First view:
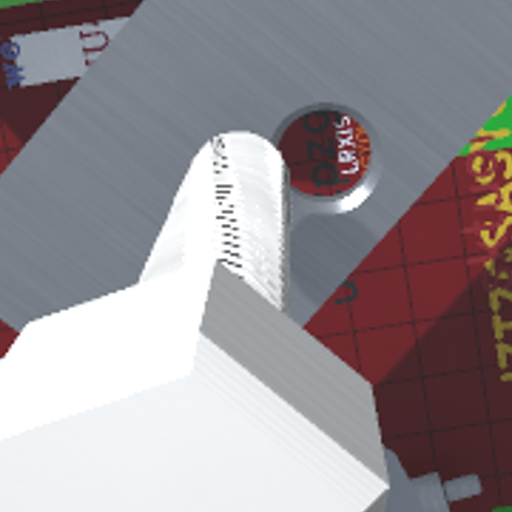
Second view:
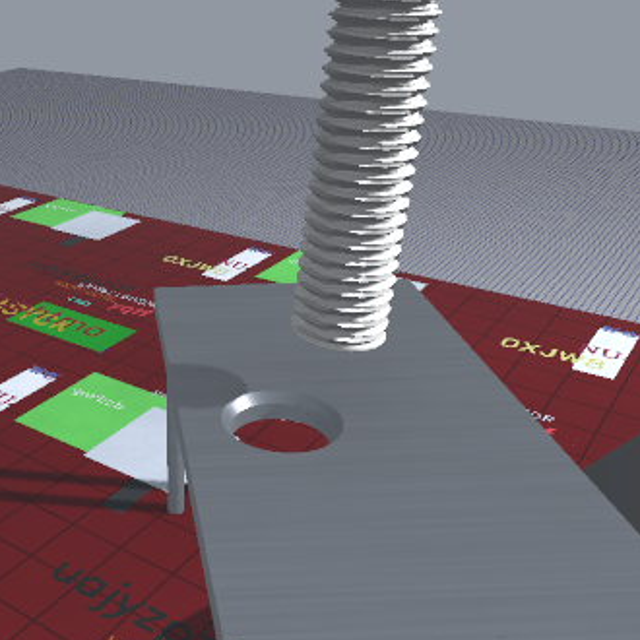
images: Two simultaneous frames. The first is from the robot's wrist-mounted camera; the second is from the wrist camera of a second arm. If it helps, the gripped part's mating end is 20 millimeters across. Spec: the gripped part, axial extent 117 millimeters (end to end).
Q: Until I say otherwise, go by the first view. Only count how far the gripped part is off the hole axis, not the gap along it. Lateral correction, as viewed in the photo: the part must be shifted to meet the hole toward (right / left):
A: Right
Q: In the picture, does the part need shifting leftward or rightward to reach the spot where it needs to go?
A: It needs shifting rightward.
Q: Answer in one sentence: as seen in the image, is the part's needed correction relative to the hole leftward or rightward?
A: Its needed correction is rightward.
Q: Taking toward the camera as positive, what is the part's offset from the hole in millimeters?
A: 1.1 mm
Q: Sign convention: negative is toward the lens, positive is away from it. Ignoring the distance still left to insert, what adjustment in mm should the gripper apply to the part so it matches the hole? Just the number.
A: 1.1
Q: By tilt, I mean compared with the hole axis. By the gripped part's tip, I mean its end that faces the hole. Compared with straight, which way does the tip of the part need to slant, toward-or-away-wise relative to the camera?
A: Toward the camera
